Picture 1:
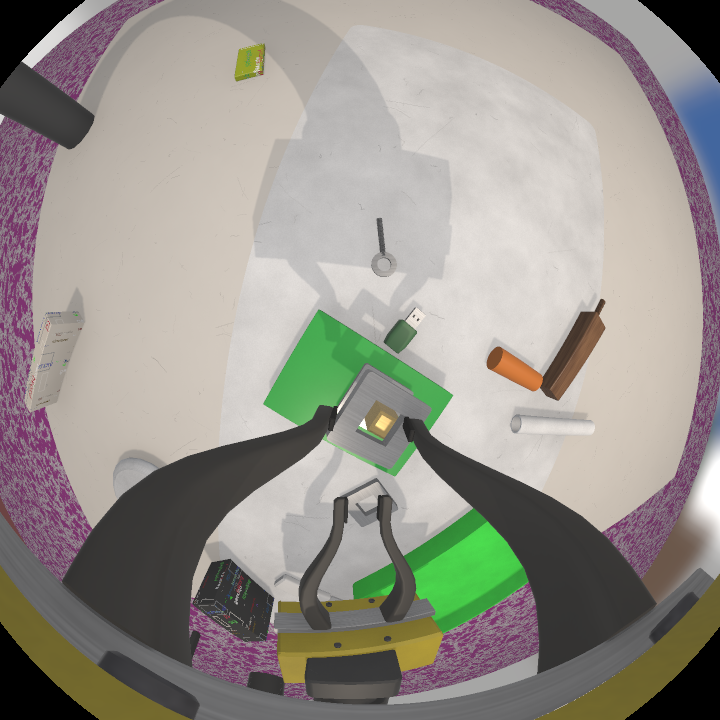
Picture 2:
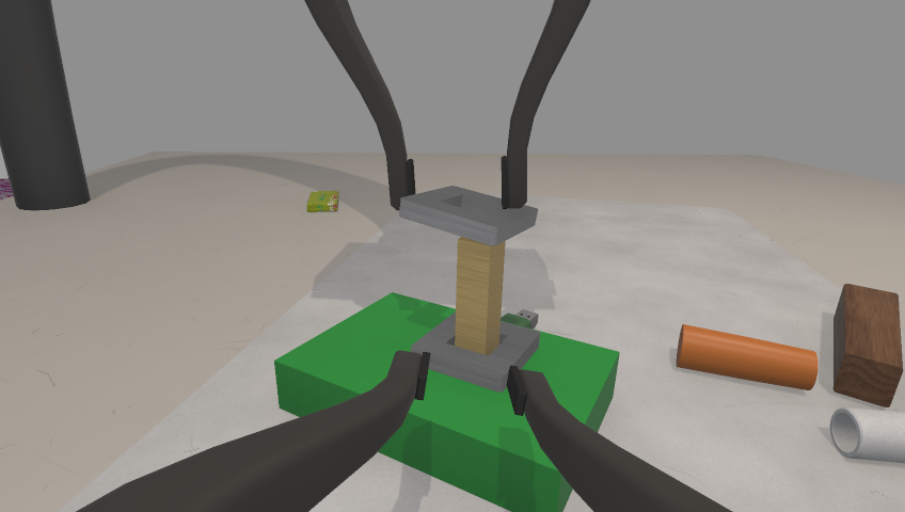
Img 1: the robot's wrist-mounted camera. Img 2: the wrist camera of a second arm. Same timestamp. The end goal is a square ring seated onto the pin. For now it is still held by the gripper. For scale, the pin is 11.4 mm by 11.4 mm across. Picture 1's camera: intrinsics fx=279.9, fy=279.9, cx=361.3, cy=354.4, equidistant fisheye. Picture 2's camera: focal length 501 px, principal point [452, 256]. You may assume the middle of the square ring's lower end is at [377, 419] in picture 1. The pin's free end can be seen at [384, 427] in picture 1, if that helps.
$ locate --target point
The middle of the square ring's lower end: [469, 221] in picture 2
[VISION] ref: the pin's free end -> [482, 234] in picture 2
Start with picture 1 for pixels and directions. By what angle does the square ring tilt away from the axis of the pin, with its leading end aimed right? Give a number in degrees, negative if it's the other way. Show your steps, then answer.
Leading end at [377, 419]
10 mm back along its center line: [383, 428]
If it were straight, that would be at [380, 428]
The difference has a component of 2.7 px right
At about 2.48 px/mm, that's 2.7 / 2.48 = 1.1 mm
Its rear end leans asin(1.1 / 10) = 6° that way, so its leading end points left
Answer: -6
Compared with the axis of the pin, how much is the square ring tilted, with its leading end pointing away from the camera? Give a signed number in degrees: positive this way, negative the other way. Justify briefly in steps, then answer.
If it were straight, the square ring would be seen about 22° from end-on
It's seen about 26° from end-on
Its rear end leans 26 - 22 = 4° away from the camera, so its leading end points toward the camera
Answer: -4
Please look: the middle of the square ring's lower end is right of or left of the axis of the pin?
Left
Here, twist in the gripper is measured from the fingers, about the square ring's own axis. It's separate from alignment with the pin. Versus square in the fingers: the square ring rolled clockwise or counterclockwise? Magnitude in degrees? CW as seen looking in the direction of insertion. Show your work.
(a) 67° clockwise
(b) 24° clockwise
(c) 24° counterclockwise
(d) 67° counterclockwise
Across its leading end, its midline runs from [357, 449] to [398, 387]
Square in the fingers, that would run from [371, 453] to [384, 382]
So it's rolled about 24° clockwise
Answer: b
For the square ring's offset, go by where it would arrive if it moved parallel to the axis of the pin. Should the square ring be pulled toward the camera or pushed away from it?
pushed
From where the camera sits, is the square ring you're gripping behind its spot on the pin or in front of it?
In front
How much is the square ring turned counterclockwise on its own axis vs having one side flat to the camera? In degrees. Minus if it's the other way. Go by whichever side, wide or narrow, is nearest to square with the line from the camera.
25
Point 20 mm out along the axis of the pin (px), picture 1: [392, 446]
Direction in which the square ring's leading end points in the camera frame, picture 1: [-0.19, -0.15, 0.97]
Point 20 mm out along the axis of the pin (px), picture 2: [484, 171]
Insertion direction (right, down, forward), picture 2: [-0.02, 0.94, 0.33]
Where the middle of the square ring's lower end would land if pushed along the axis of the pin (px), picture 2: [469, 229]
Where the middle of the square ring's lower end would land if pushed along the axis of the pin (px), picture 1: [376, 417]
